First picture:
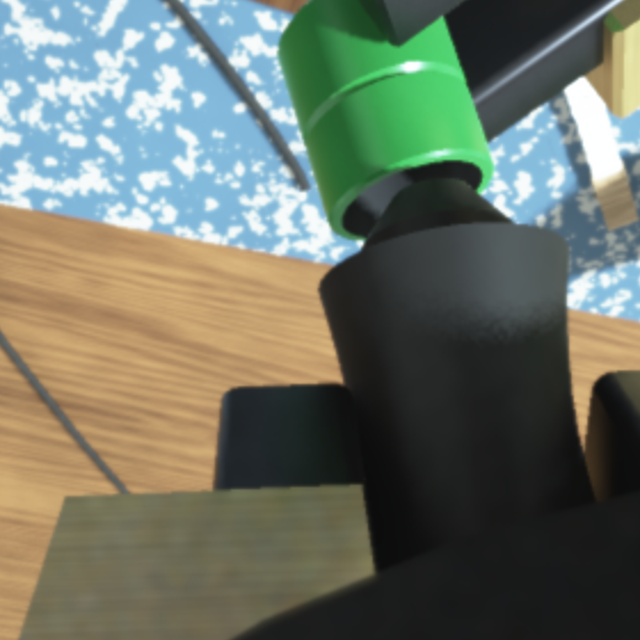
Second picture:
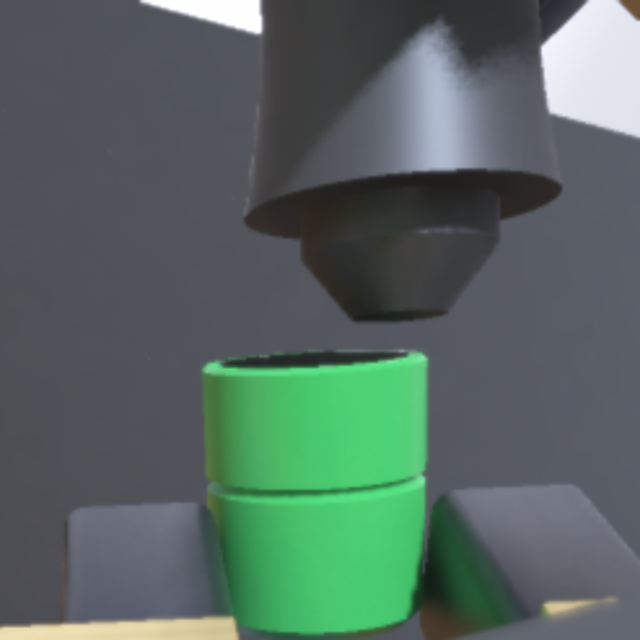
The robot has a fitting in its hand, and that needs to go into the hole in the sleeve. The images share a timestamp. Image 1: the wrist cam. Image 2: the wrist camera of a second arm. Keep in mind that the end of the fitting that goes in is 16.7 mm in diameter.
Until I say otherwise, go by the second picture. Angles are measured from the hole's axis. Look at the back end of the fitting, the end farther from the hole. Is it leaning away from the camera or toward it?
Away
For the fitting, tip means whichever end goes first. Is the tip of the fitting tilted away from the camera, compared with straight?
No
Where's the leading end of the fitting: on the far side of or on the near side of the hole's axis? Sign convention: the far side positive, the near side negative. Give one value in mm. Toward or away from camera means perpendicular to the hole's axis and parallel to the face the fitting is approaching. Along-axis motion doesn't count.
-1
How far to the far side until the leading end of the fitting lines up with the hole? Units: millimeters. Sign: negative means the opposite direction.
1
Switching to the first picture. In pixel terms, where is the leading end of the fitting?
[430, 195]
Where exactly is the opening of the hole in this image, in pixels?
[411, 201]
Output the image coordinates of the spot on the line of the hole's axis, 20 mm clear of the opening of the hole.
[463, 359]
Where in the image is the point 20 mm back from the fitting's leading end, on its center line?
[455, 374]
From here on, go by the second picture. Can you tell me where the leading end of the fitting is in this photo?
[399, 316]
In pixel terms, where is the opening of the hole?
[312, 359]
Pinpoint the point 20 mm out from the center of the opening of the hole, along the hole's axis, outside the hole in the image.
[309, 120]
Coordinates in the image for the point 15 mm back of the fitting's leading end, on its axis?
[396, 137]
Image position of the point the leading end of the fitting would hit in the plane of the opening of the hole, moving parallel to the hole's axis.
[398, 355]
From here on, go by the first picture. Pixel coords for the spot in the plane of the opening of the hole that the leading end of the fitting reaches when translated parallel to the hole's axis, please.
[421, 168]
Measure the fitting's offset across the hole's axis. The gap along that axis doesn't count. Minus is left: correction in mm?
-2 mm
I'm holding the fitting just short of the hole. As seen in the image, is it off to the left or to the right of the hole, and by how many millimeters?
To the right, 2 mm
